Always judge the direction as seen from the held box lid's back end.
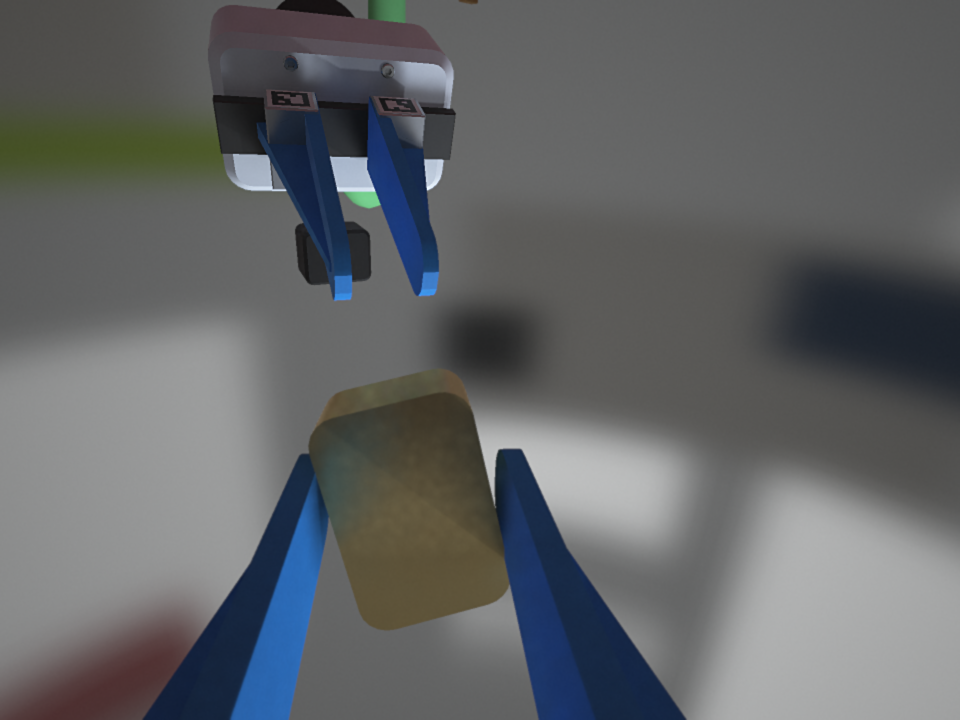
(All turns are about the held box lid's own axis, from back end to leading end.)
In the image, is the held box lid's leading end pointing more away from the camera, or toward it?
Away
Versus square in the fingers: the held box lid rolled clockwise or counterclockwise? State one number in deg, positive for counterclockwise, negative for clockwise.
13
